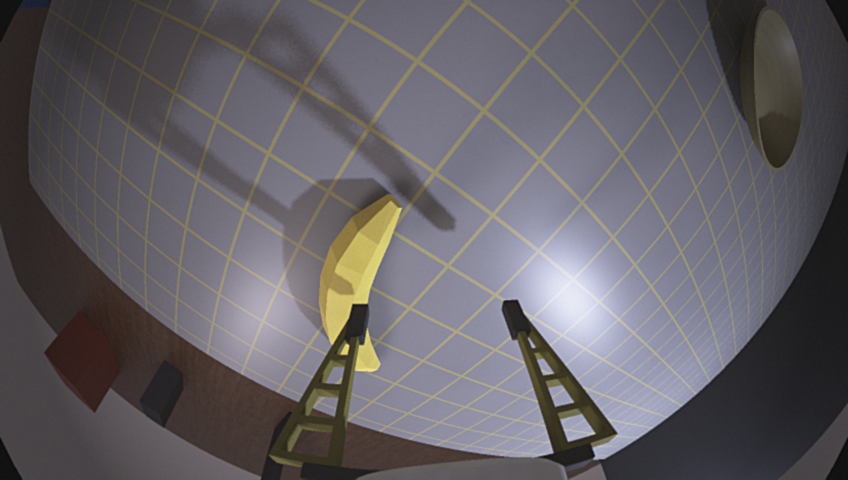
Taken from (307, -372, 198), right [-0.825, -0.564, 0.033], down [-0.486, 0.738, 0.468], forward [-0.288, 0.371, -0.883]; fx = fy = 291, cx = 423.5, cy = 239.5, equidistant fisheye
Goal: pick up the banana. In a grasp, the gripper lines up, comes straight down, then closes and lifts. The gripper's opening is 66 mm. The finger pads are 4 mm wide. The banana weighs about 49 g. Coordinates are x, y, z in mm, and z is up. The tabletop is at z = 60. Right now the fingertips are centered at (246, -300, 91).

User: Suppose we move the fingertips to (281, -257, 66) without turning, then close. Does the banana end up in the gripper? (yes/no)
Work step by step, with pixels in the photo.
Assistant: Open fingertips: (293, 298) and (398, 300)
Their height above the table: 6 mm
Way in: clear.
The fingers overlap it by 19 mm from their tips.
Width at the pads: 28 mm
Once gripped, the pads press on it about 10° from head-on.
Weight: about 49 g
Center of mass: (351, 305), 3 mm horizontally from the middle of where it's gripped
The pads can hold that.
Answer: yes

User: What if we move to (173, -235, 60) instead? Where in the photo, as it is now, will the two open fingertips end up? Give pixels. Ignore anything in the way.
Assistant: (418, 371) and (501, 366)

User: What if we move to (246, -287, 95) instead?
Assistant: (357, 329) and (487, 326)

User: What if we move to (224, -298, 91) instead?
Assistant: (404, 328) and (526, 322)
